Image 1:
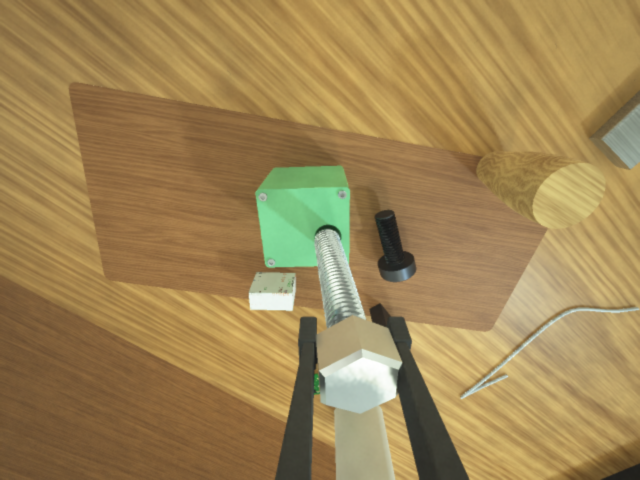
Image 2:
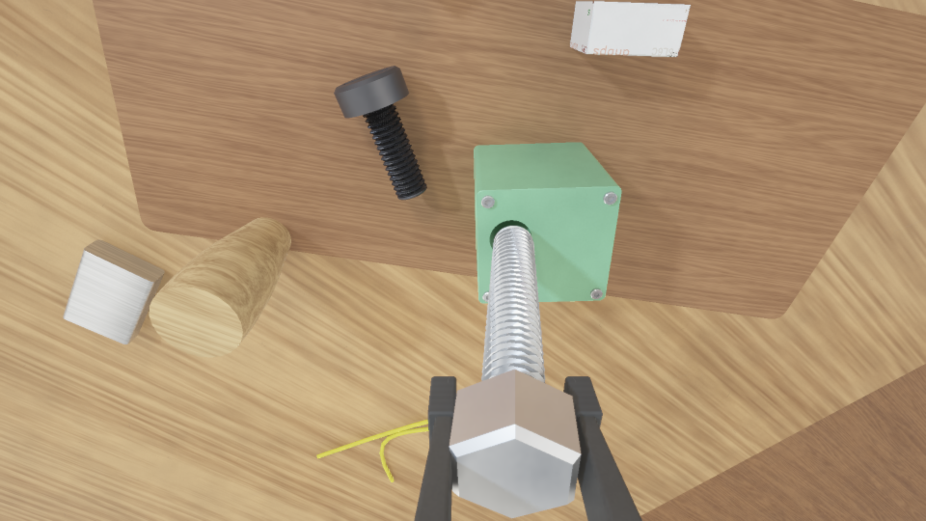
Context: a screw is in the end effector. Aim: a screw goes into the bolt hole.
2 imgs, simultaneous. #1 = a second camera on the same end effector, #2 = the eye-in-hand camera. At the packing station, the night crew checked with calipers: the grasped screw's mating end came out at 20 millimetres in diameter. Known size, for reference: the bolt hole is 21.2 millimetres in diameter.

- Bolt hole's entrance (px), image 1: [328, 237]
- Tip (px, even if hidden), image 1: [326, 240]
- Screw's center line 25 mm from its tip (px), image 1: [330, 256]
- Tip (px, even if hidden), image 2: [513, 242]
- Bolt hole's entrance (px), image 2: [510, 239]
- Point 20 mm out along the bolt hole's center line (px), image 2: [514, 259]
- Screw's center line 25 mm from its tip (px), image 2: [513, 269]
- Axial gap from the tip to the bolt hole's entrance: 4.8 mm
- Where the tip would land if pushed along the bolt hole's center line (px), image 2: [512, 238]
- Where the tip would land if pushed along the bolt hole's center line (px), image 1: [326, 237]
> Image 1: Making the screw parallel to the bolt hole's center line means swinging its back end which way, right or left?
Left
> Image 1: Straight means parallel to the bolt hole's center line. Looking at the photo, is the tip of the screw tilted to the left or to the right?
To the left.
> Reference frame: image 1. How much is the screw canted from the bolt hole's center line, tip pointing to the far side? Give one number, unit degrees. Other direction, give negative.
-1
